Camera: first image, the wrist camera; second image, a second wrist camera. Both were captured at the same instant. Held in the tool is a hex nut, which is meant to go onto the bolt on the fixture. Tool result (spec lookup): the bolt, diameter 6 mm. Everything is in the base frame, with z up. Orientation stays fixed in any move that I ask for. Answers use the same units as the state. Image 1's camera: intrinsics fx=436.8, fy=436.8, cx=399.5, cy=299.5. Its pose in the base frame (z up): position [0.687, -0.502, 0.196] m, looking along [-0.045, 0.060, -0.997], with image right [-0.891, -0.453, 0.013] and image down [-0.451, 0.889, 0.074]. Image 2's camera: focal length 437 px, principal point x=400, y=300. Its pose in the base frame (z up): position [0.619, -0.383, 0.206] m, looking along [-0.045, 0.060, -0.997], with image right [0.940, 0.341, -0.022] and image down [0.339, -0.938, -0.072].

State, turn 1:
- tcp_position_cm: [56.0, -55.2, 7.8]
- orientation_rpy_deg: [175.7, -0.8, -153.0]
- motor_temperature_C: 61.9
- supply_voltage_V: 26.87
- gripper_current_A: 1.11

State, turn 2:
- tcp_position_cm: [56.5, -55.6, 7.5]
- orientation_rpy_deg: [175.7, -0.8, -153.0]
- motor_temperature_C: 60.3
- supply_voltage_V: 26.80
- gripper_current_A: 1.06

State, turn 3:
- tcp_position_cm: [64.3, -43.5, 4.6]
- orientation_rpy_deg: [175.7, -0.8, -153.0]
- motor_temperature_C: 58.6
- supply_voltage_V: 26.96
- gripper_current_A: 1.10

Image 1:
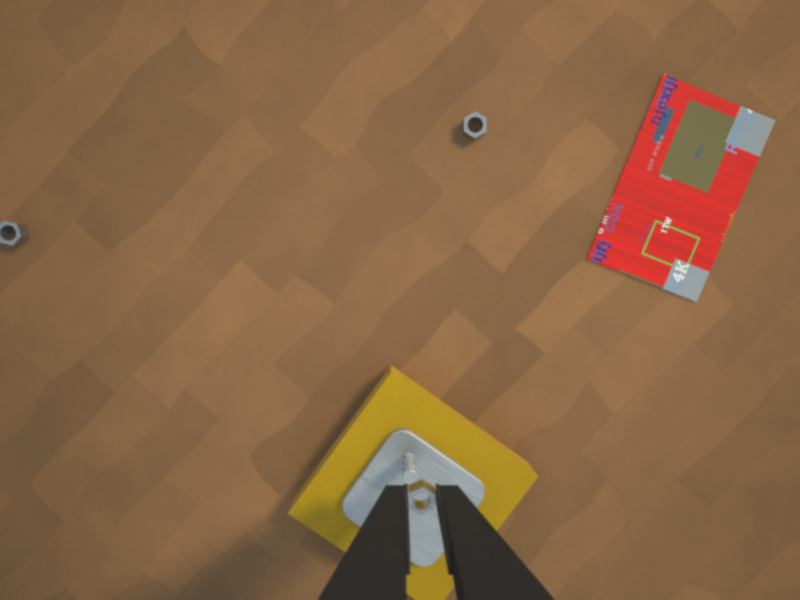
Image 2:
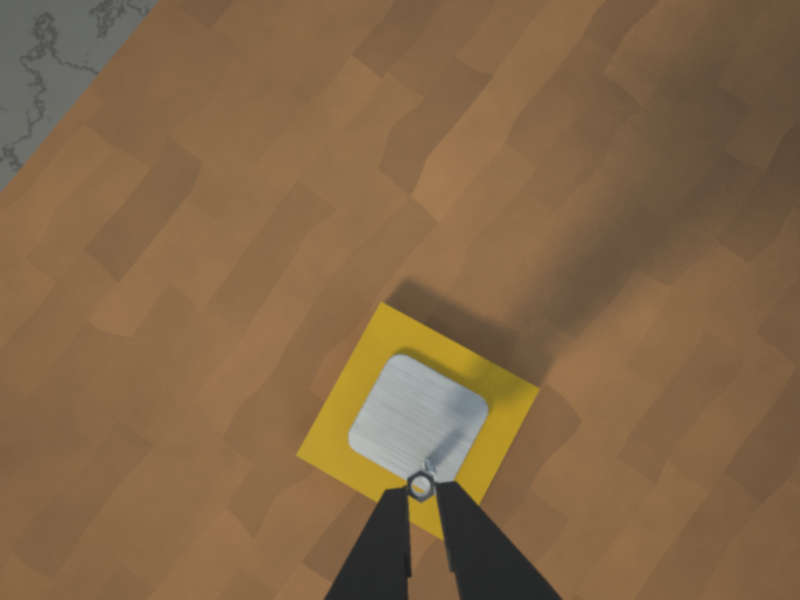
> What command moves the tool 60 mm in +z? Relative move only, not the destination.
[0.0, 0.0, 6.0]
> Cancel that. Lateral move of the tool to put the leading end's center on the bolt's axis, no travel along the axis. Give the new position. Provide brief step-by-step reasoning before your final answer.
Now at [64.3, -43.5, 4.6]
Move by [0.4, 0.0, 0.0]
x: 64.3 + 0.4 = 64.7
y: -43.5 + 0.0 = -43.5
z: 4.6 + 0.0 = 4.6
Answer: [64.7, -43.5, 4.6]
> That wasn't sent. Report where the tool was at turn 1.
[56.0, -55.2, 7.8]
